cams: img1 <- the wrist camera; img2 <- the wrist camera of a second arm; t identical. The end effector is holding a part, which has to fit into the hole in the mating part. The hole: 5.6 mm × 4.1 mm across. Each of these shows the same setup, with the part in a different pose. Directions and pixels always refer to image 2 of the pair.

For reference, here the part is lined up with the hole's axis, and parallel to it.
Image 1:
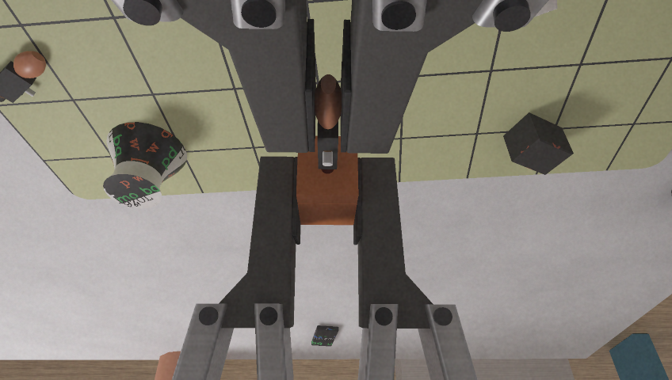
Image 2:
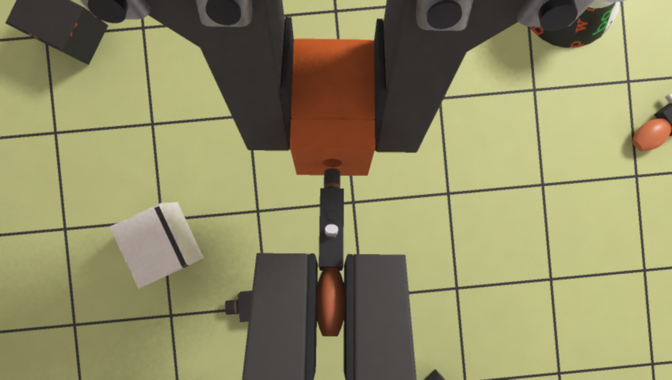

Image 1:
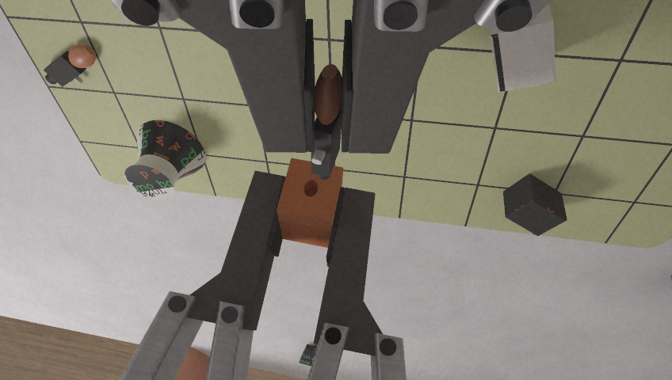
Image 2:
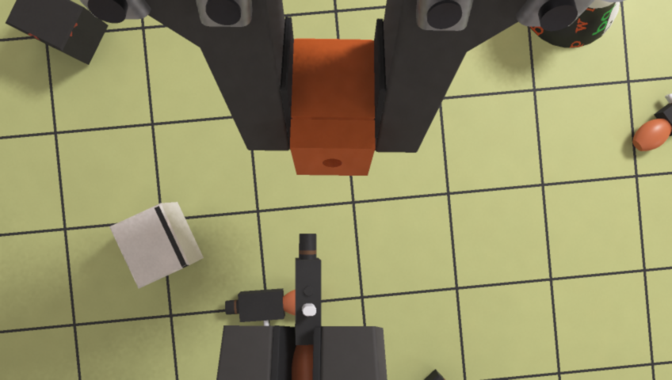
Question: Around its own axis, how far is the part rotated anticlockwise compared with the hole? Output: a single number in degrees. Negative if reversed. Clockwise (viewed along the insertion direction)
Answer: -5

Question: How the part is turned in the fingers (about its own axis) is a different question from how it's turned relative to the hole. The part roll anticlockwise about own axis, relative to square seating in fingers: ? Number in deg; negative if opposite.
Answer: -16

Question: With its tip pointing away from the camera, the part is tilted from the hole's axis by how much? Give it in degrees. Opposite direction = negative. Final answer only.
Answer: -9

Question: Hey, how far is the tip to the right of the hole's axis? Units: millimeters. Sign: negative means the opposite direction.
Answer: -5
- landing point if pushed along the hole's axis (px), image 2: (309, 158)
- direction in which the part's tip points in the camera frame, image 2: [0.00, -1.00, 0.09]

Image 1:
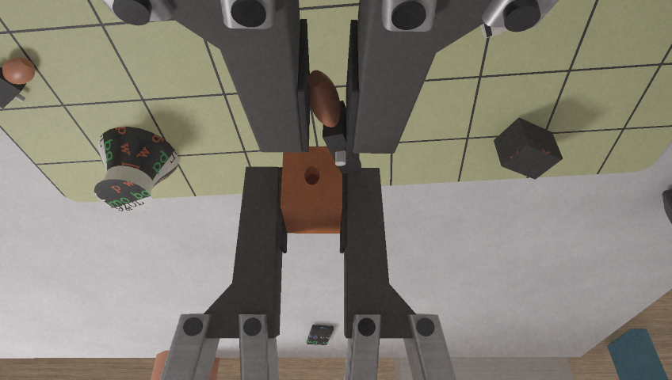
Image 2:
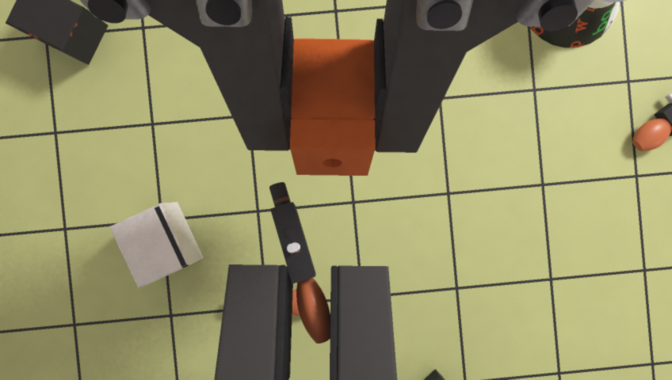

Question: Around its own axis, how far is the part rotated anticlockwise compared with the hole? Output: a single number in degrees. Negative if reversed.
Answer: 0

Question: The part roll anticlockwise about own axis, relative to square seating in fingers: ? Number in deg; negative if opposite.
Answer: -1

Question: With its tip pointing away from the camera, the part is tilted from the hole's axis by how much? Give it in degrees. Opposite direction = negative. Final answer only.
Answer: -7

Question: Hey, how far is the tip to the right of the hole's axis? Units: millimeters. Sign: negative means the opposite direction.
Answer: -11
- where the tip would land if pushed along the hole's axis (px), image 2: (277, 162)
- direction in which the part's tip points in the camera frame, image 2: [-0.29, -0.95, 0.10]

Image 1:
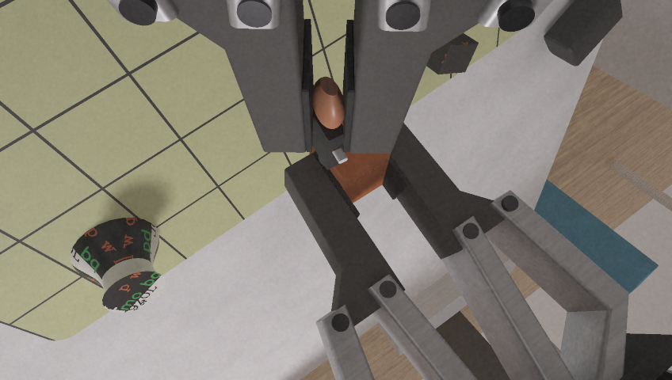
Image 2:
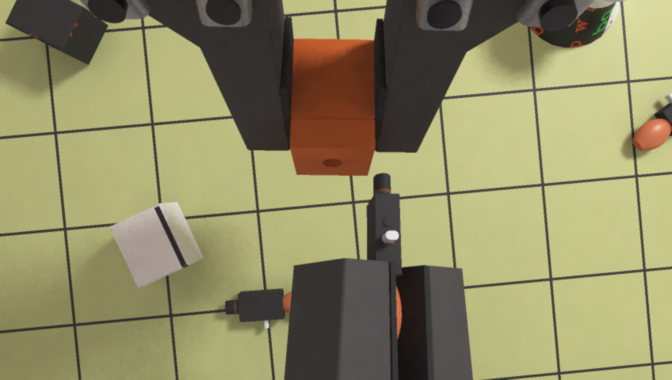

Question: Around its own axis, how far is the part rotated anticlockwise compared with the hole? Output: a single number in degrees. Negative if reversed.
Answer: -5

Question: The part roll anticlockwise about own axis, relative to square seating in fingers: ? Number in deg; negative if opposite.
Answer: +29

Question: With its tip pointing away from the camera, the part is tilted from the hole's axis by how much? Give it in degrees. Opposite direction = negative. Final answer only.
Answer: +2

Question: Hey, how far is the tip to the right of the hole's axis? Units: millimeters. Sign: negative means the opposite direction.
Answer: +10
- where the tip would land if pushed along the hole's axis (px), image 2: (381, 159)
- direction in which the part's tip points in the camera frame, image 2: [0.01, -0.96, 0.28]

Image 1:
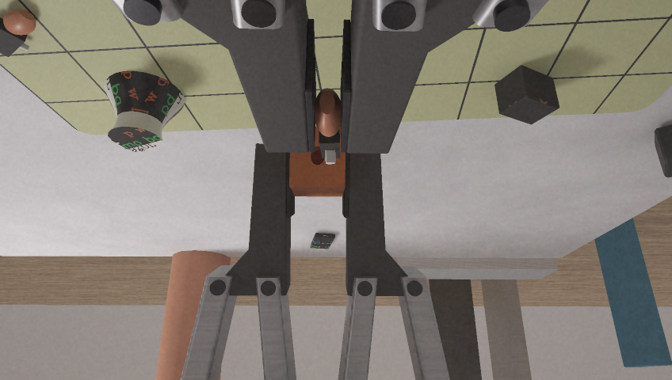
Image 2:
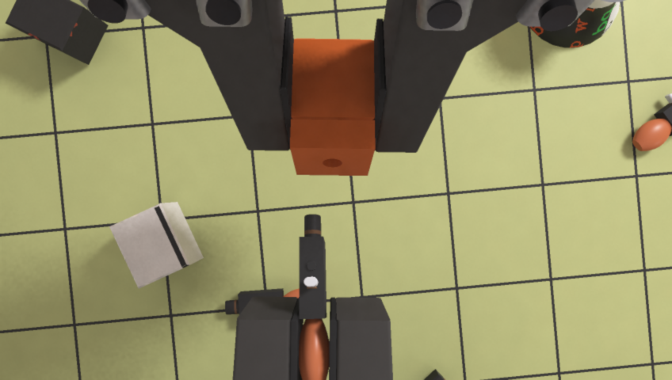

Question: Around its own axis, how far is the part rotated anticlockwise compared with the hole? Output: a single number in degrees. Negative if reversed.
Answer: +2

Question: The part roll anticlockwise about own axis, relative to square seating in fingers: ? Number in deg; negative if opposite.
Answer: +2

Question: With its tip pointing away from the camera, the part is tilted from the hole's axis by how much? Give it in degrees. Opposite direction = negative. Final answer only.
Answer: 0

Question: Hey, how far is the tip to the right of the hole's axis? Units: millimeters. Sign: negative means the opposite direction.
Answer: -4
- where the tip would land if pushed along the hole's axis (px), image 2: (313, 163)
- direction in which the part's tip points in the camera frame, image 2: [-0.03, -0.97, 0.24]

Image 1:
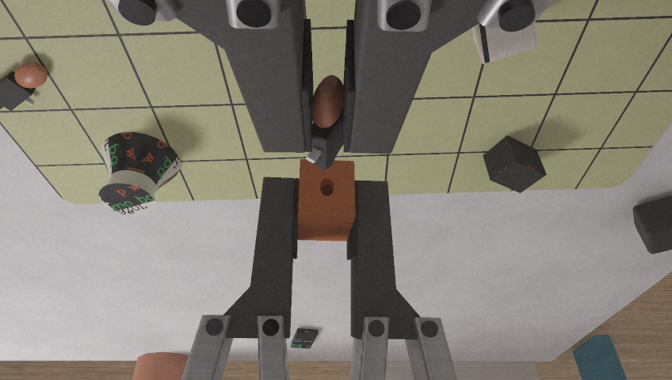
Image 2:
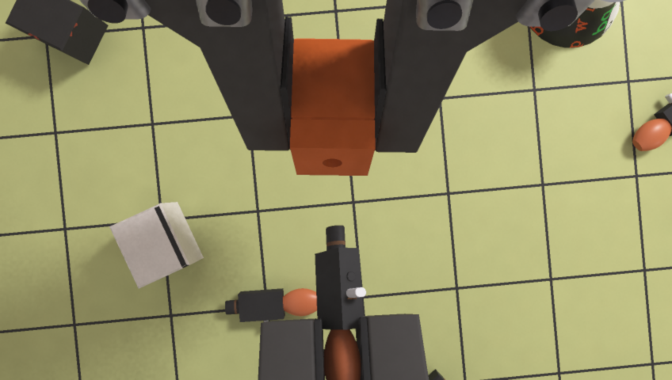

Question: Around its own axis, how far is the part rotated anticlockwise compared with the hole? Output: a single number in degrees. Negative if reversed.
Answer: -30

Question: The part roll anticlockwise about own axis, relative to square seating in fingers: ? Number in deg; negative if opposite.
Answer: -30

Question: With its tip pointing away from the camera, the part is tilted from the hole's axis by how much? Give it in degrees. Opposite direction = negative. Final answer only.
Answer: 0

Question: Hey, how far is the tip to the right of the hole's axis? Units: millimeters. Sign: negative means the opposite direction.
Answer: +1
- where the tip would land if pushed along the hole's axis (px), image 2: (335, 165)
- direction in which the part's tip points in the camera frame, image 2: [-0.05, -0.97, 0.25]
